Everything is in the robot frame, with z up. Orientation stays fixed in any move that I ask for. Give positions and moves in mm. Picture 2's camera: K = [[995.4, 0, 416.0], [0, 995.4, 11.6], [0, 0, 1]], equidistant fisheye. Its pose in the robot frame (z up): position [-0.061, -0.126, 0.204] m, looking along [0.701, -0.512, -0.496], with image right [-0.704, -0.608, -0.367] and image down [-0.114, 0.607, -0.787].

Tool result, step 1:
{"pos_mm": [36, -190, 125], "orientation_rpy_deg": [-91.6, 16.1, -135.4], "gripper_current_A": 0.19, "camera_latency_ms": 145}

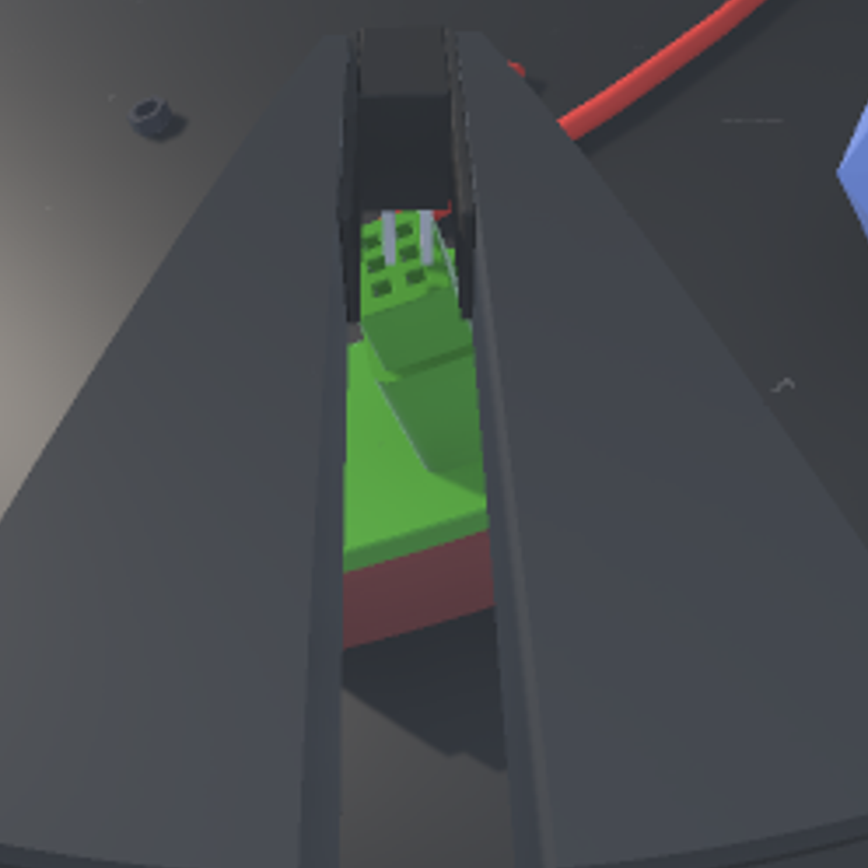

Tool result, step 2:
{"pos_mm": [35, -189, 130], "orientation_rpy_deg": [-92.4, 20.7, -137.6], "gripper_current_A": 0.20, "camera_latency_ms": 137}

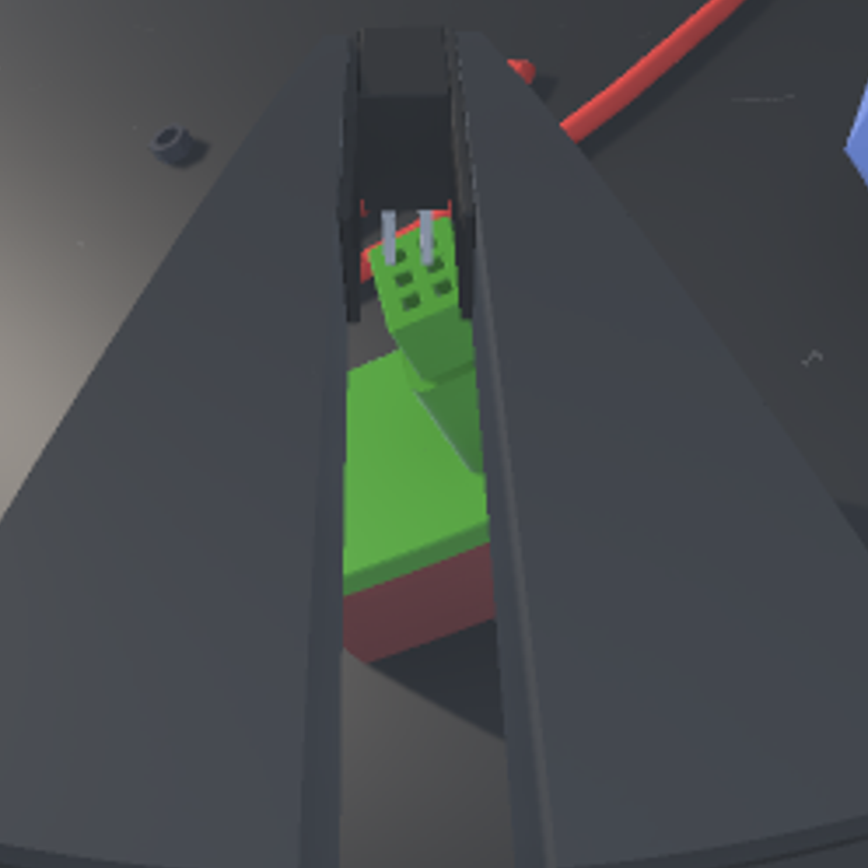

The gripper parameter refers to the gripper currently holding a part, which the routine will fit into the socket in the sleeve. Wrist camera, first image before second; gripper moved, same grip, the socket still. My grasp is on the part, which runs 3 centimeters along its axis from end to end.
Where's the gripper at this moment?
[35, -189, 130]

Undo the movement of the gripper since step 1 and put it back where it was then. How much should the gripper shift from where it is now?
[1, -1, -5]
